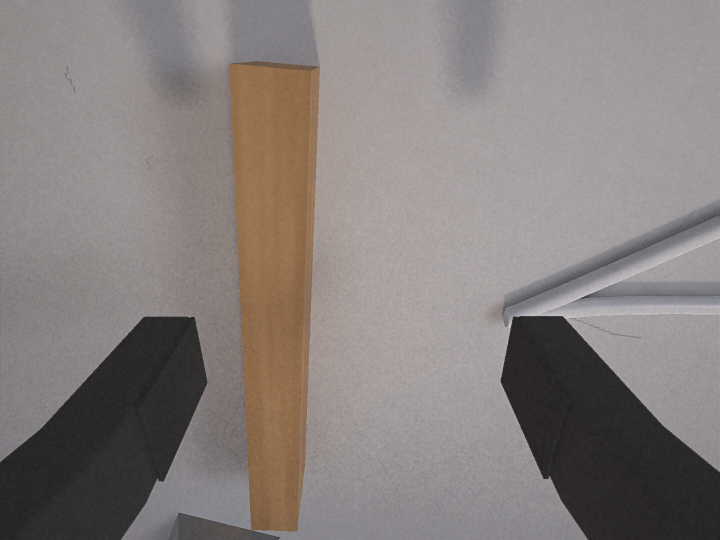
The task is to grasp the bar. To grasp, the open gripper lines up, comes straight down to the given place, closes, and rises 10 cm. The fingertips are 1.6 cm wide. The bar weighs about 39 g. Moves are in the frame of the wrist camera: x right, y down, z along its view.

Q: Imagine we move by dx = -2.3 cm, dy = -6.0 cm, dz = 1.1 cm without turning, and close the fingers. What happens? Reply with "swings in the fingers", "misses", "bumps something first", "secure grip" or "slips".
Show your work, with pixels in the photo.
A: Open fingertips: (117, 77) and (388, 79)
Their height above the table: 1.3 cm
Way in: clear.
The fingers overlap it by 1.4 cm from their tips.
Width at the pads: 1.6 cm
Once gripped, the pads press on it head-on.
Weight: about 39 g
Center of mass: (280, 334), 7.0 cm horizontally from the middle of where it's gripped
The pads can hold that.
Answer: secure grip

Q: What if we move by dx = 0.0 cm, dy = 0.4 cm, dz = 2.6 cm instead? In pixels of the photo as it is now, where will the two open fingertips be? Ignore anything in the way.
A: (237, 347) and (473, 347)

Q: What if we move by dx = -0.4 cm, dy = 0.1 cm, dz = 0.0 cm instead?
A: (181, 355) and (485, 354)

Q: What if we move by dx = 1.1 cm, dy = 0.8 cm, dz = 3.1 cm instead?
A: (283, 359) and (508, 358)

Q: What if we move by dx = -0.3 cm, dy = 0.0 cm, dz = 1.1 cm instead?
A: (207, 341) and (478, 341)

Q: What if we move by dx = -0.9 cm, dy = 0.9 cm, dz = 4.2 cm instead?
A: (223, 354) and (430, 353)

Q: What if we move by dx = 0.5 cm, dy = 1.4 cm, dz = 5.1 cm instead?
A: (274, 363) and (466, 362)

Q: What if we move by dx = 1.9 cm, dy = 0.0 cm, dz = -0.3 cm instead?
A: (294, 353) and (607, 352)
